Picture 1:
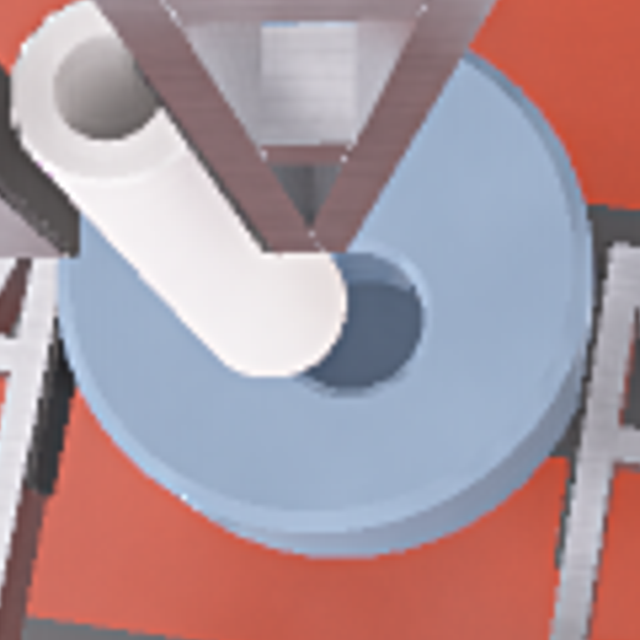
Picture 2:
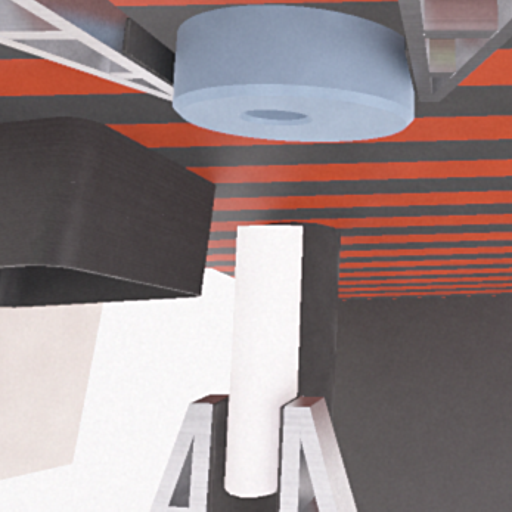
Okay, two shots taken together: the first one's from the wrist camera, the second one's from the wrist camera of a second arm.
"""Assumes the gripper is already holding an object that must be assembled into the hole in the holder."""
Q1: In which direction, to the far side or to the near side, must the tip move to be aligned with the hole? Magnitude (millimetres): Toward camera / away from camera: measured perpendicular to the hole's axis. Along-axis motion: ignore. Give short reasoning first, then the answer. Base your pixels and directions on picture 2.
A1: Picture 2: tip at [270, 226], hole at [276, 118]
Picture 1: tip at [272, 305], hole at [350, 317]
Let g be the gap along the axis, d the offset away from picture 2's camera, and s the offset to the right in picture 2
s ≈ -0.2 mm
In picture 2 it looks 20.8 mm out along the axis: 0.98 g + 0.21 d = 20.8
In picture 1 it looks -4.7 mm across the axis (right is positive): 0.85 d - 0.52 s = -4.7
Solving: g = 22.4 mm, d = -5.7 mm
=> 5.7 mm to the far side
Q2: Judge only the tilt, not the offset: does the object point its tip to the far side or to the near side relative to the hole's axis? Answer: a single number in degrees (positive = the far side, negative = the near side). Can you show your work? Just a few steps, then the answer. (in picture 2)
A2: If it were straight, the object would be seen about 88° from end-on
It's seen about 88° from end-on
Its rear end leans 88 - 88 = 0°
=> 0
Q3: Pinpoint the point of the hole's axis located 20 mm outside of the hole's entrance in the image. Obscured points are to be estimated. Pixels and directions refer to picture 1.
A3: [309, 251]
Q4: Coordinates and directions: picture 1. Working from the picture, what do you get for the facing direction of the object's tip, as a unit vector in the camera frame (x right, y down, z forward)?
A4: [0.00, 0.20, 0.98]
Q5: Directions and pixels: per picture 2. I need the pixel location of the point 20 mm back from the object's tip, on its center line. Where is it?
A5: [266, 335]
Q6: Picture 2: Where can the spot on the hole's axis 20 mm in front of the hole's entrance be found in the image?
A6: [272, 215]
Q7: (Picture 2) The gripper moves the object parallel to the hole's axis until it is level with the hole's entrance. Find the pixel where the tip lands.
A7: [275, 112]
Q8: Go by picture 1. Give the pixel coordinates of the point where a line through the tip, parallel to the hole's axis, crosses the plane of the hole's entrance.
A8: [323, 373]
